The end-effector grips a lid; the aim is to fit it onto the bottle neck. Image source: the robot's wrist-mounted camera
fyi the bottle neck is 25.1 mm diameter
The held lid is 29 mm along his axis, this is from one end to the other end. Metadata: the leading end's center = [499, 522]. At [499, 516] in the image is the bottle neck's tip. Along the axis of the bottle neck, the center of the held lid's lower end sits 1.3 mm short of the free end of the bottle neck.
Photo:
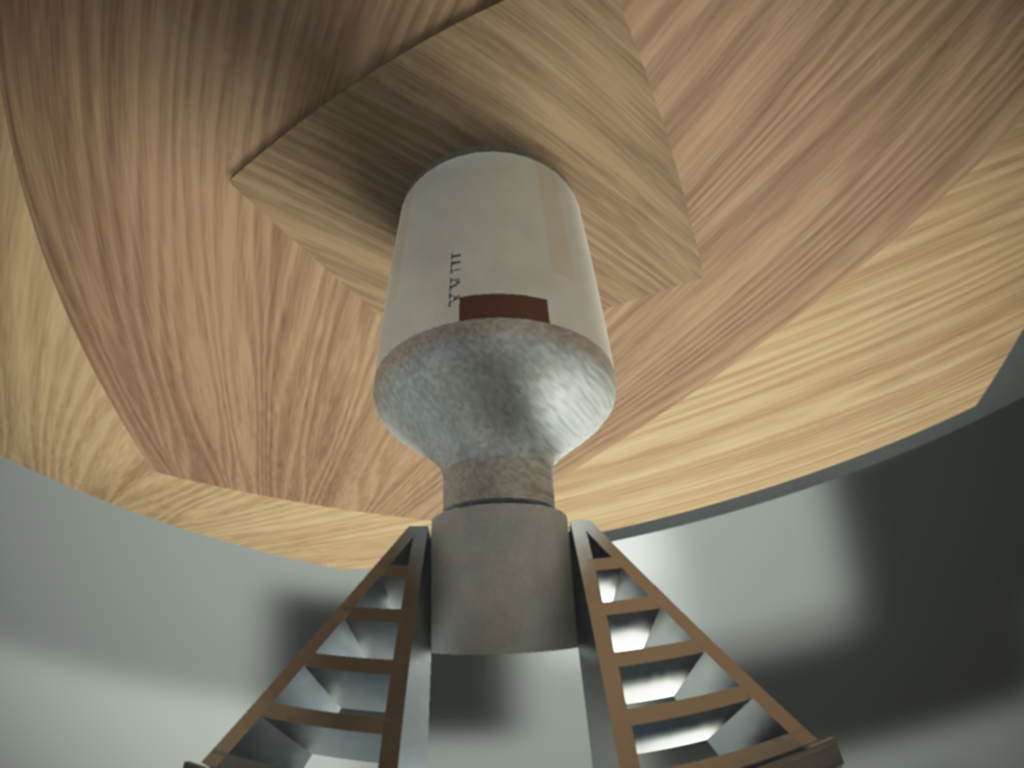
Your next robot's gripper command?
It's lined up and straight, so slide it straight on.

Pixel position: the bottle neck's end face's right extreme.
[552, 513]

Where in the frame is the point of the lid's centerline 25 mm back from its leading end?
[503, 634]

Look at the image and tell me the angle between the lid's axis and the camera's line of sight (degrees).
76 deg

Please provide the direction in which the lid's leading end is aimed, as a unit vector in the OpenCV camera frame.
[-0.04, -0.84, 0.53]

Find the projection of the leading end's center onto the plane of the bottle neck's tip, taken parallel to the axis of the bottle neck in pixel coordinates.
[499, 516]

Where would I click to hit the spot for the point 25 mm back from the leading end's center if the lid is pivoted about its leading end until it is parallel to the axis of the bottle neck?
[504, 634]

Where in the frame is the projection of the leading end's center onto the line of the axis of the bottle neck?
[499, 522]
